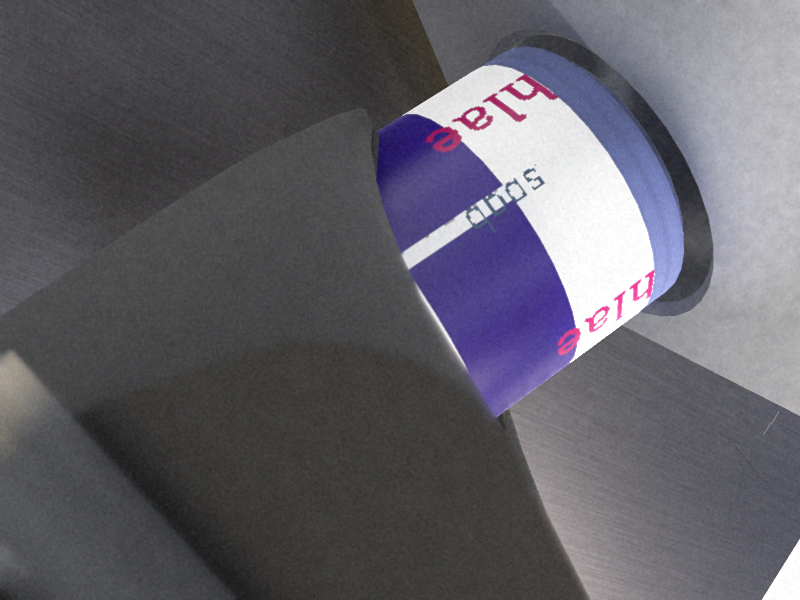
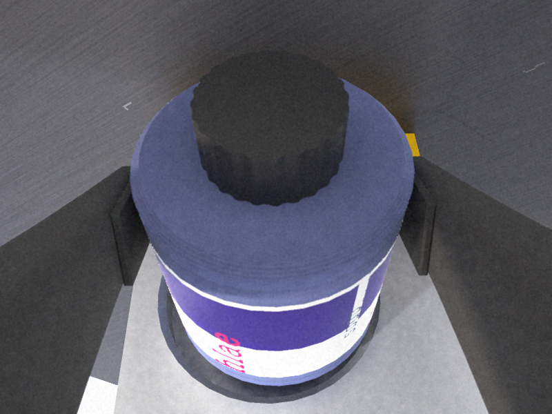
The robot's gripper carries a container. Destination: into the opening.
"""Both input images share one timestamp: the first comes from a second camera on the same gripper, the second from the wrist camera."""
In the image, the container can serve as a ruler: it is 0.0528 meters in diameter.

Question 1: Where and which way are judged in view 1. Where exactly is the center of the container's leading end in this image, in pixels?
[582, 173]

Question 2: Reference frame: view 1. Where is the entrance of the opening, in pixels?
[584, 182]

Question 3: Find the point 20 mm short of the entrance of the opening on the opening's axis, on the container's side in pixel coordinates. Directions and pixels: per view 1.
[500, 239]

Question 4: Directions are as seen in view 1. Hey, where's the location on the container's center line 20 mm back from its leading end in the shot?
[497, 231]

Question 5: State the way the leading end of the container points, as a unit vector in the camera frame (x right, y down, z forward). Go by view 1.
[0.81, -0.55, 0.19]

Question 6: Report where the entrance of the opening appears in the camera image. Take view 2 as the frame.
[268, 289]

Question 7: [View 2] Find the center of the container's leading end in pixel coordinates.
[276, 290]

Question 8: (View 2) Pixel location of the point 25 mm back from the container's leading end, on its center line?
[274, 241]

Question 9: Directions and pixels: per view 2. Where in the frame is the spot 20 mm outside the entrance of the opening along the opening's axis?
[266, 251]

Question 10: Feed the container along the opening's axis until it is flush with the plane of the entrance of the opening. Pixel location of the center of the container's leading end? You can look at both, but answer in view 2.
[276, 291]

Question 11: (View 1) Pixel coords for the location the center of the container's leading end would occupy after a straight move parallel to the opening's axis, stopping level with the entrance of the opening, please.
[582, 173]

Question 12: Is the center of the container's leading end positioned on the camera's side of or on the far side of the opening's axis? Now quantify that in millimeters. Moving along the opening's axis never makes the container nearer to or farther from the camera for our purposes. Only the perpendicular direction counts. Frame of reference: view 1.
1.6 mm to the camera's side

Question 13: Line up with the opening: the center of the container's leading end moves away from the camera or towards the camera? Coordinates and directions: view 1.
away

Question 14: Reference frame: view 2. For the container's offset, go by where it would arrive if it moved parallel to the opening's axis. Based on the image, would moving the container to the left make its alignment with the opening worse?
No

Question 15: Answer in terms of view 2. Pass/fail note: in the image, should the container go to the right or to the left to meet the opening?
To the left
